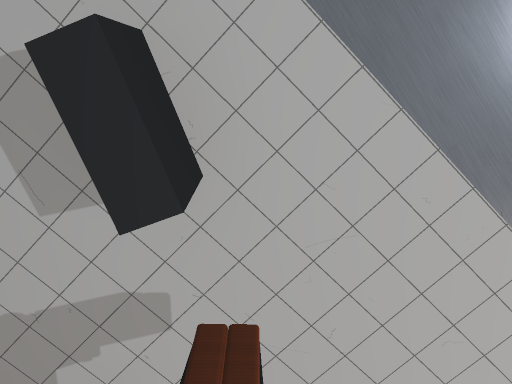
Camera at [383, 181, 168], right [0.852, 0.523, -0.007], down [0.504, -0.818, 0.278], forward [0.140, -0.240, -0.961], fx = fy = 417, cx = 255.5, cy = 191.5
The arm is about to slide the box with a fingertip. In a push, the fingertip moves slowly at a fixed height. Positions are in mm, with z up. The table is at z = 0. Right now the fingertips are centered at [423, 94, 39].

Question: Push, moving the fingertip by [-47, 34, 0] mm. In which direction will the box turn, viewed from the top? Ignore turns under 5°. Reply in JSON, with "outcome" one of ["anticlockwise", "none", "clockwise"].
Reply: {"outcome": "none"}
